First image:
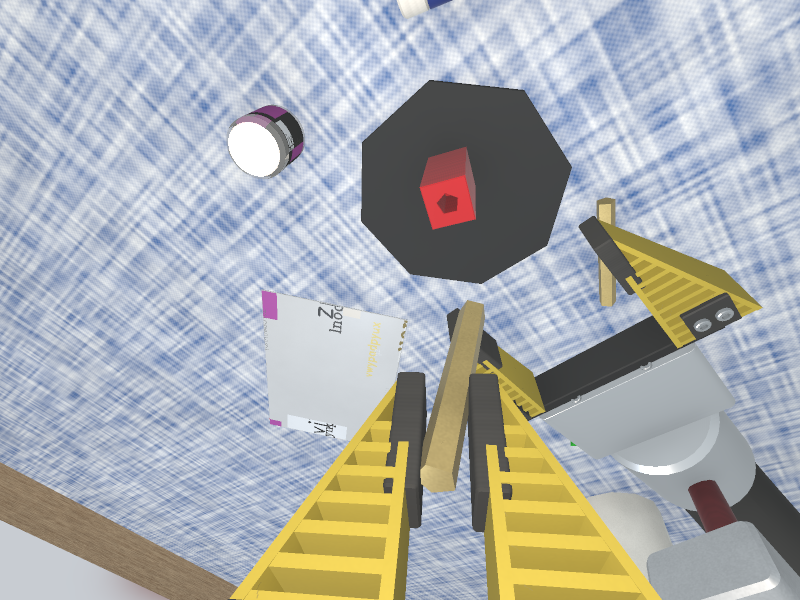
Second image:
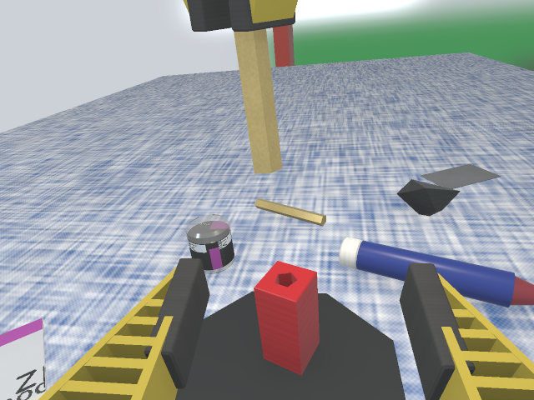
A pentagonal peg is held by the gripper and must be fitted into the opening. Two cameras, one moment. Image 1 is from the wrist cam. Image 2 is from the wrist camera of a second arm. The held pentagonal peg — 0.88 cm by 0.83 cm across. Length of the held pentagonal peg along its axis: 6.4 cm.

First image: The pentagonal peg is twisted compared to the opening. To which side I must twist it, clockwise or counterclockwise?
Clockwise
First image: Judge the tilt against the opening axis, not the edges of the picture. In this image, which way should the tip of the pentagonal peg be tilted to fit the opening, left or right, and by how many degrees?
Left, 7 degrees
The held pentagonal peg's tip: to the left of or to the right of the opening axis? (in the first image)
right
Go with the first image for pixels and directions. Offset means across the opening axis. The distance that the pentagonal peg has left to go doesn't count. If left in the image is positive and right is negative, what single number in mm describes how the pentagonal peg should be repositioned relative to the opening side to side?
+11 mm
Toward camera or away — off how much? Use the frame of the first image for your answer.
14 mm away from the camera.
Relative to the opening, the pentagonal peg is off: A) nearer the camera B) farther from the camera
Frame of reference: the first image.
B
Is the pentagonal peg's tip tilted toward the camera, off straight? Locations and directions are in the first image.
No.
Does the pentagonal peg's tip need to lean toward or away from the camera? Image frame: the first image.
It needs to lean toward the camera.
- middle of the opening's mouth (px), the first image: [448, 203]
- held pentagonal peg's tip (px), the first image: [473, 311]
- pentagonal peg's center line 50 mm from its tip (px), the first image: [447, 426]
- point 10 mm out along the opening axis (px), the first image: [446, 213]
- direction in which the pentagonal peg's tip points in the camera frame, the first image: [0.25, -0.51, 0.82]
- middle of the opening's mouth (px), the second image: [285, 279]
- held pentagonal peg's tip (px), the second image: [267, 169]
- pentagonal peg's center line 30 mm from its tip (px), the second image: [253, 64]
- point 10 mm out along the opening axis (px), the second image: [284, 259]
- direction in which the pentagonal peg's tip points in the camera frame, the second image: [0.13, 0.94, 0.33]
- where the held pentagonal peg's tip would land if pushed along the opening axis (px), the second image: [281, 310]
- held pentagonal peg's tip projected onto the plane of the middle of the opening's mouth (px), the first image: [472, 234]
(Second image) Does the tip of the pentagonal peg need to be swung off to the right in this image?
No.
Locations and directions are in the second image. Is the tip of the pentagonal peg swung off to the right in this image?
Yes.
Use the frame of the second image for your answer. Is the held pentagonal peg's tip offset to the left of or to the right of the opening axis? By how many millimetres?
left, 3 mm
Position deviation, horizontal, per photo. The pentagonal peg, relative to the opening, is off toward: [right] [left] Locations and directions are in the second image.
Left
